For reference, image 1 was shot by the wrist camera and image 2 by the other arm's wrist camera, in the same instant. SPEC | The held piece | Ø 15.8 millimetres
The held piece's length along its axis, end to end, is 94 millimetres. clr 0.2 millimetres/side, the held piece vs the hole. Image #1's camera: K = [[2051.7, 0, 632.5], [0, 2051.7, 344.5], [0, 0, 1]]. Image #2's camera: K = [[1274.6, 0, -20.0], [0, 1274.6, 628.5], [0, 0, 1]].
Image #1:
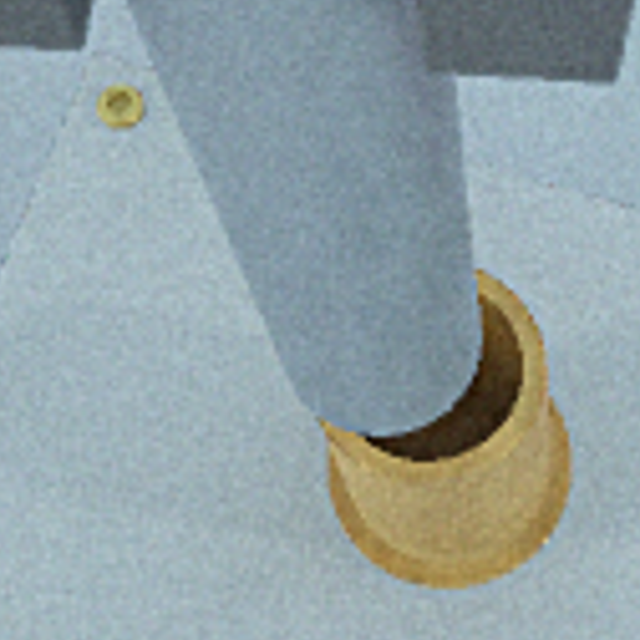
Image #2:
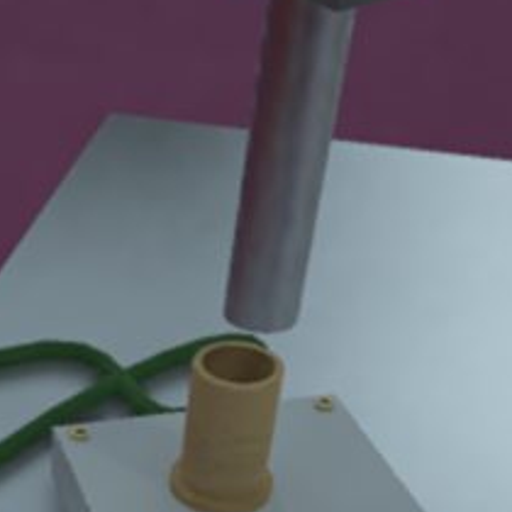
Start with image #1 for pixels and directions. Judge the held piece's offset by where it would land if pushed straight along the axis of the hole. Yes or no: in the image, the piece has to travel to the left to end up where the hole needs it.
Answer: No
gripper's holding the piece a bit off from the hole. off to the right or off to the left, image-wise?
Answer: to the left
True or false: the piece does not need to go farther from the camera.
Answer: False
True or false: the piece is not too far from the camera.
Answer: True
